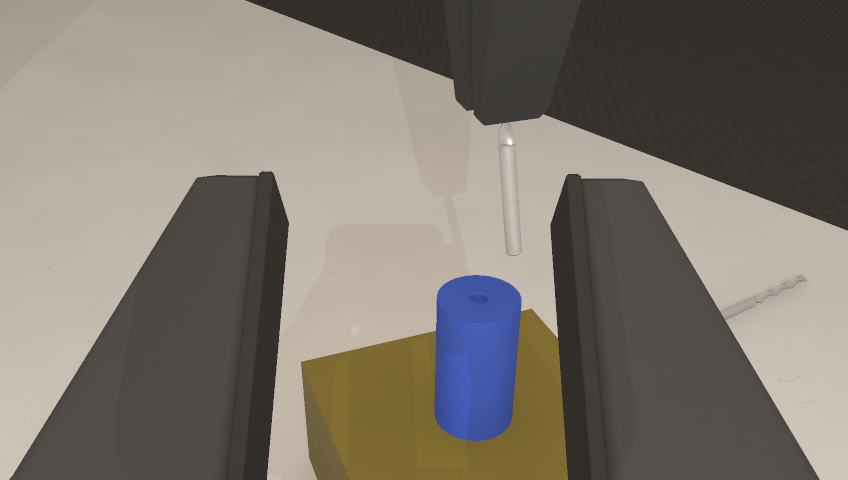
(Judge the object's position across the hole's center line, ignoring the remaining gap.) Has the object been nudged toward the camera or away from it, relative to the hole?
Away from it
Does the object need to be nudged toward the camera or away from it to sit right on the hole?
Toward it
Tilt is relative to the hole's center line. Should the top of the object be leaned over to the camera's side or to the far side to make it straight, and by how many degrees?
To the camera's side, 11.6 degrees.
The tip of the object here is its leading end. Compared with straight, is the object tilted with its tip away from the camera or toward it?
It's tilted with its tip toward the camera.
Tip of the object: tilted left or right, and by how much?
Right by 7.3°
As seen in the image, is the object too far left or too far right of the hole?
Too far right
